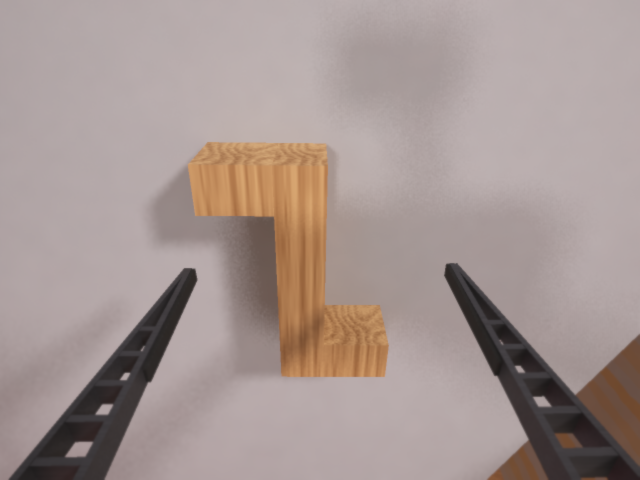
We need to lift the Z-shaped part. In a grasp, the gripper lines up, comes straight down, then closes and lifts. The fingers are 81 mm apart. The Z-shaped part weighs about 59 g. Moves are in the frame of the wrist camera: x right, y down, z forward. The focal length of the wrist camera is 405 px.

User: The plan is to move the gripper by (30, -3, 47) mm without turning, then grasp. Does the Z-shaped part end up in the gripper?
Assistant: No

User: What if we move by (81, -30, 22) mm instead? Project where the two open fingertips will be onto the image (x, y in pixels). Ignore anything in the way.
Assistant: (425, 190) and (637, 186)

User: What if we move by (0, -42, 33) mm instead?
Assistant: (221, 163) and (419, 159)
